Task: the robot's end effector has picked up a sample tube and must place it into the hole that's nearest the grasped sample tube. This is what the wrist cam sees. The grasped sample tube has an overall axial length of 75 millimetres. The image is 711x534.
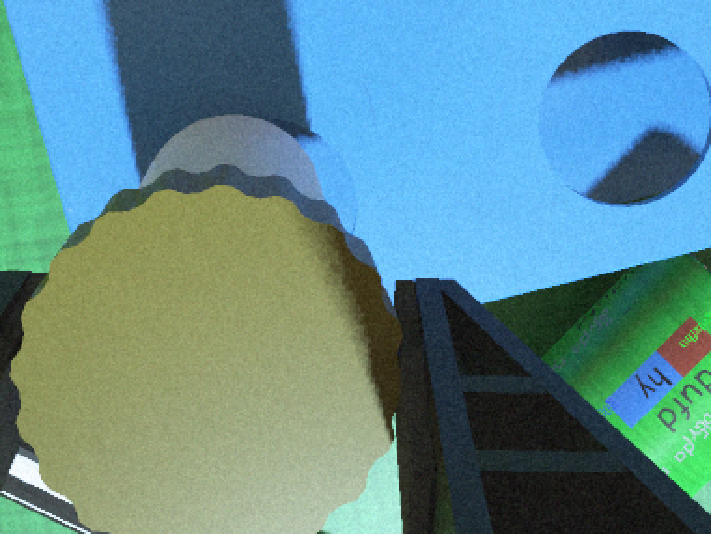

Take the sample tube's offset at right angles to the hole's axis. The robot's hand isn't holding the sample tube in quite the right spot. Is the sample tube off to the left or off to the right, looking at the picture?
It's off to the left.

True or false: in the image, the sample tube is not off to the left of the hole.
False

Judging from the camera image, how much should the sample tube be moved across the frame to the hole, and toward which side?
4.9 mm toward the right

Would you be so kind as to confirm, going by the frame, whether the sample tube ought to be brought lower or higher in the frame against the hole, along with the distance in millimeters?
Lower, 1.5 mm

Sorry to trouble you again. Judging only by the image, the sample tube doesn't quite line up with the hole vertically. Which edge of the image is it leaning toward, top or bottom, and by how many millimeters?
Top, 1.5 mm

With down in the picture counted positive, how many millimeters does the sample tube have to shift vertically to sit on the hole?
1.5 mm

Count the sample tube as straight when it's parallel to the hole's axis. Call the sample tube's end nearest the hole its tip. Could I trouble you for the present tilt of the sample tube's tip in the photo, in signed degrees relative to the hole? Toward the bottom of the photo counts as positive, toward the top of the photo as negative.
+3°

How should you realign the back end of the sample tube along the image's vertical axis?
Tilt it down

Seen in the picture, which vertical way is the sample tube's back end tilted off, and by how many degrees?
Up, 3°

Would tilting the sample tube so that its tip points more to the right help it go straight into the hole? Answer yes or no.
yes
